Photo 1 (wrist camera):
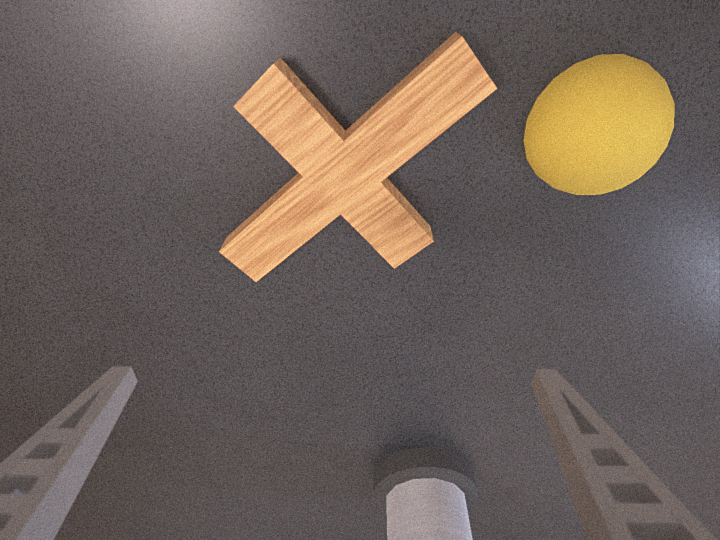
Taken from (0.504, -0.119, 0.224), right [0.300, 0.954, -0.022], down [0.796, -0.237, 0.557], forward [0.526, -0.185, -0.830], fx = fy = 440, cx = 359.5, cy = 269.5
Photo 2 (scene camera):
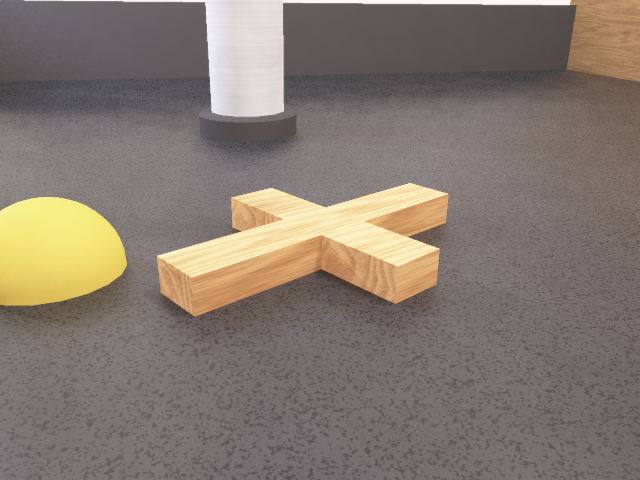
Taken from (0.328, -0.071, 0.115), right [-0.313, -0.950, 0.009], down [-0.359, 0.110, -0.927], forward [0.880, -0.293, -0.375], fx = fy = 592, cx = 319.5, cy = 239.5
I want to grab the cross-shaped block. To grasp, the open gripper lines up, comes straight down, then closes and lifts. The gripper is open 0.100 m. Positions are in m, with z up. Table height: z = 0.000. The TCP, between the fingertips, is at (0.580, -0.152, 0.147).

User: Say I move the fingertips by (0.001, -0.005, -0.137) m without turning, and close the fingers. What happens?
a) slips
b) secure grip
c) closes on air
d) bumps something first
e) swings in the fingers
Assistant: b

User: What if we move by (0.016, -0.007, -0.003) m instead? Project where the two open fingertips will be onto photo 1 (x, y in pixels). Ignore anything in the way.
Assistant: (148, 408) and (507, 411)

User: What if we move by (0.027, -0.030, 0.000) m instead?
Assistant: (99, 455) and (436, 459)
